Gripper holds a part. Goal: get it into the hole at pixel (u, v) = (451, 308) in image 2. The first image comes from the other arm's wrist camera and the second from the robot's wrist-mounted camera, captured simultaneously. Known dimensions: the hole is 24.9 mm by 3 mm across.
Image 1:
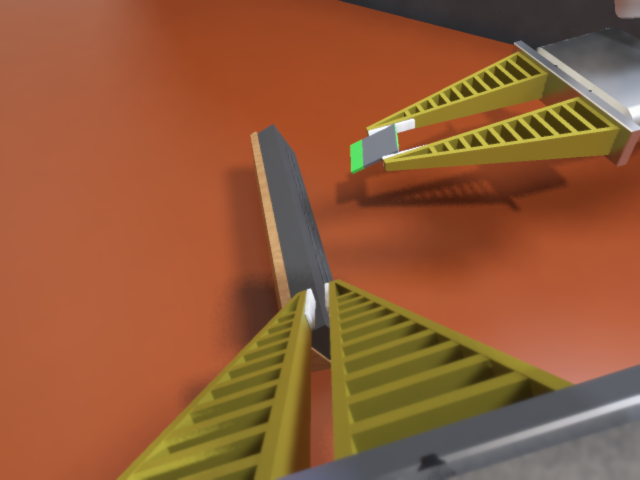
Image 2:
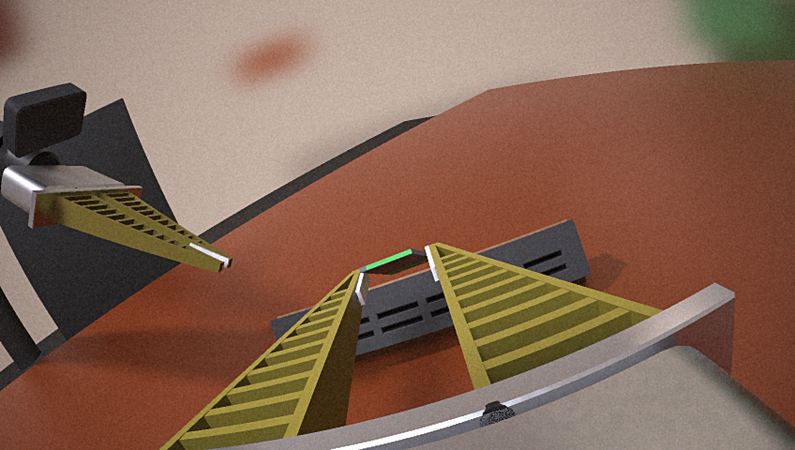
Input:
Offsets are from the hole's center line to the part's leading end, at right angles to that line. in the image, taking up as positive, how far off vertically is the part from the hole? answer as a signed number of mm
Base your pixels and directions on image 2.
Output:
+25 mm
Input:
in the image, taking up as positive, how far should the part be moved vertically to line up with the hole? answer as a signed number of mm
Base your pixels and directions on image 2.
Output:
-25 mm
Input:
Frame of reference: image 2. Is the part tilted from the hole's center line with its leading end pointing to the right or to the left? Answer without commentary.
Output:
right
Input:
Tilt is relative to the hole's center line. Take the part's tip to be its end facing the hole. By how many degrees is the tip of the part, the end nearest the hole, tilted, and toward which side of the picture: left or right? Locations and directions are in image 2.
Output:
17.4° to the right
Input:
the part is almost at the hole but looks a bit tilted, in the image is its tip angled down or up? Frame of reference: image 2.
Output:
its tip is angled down.
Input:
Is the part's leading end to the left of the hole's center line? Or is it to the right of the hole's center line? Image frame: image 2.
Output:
left
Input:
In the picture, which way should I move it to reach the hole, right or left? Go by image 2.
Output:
right
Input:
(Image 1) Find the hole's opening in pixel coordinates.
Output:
[308, 211]
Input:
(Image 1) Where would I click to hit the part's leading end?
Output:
[351, 159]
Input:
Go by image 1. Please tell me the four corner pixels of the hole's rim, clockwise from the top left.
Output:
[304, 199], [306, 201], [312, 224], [310, 221]
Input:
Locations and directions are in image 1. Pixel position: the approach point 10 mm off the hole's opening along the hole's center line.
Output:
[320, 204]
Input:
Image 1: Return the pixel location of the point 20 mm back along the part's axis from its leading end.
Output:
[379, 145]
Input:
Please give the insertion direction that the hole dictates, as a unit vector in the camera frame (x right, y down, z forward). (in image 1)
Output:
[-0.86, 0.46, 0.22]
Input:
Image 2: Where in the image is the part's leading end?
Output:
[413, 264]
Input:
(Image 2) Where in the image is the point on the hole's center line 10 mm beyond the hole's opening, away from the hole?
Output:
[452, 309]
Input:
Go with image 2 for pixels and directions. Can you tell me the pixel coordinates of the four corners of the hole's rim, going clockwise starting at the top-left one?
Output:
[430, 312], [471, 298], [472, 303], [432, 317]
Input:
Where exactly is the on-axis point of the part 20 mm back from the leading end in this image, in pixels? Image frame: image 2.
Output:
[396, 262]
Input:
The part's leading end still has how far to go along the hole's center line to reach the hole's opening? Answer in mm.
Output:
47 mm
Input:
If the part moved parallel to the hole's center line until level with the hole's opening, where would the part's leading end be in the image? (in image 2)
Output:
[418, 266]
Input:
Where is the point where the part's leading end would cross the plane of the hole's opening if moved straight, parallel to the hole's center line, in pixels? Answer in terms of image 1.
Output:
[289, 195]
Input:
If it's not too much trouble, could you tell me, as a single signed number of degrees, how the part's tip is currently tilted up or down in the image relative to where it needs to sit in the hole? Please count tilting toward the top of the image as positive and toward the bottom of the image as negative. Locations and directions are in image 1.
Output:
+4.6°
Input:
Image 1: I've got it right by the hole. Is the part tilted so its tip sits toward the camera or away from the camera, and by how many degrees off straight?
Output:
Tip away from the camera, 16.9°
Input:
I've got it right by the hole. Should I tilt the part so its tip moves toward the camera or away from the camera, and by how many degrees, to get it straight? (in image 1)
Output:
Tip toward the camera, 16.9°
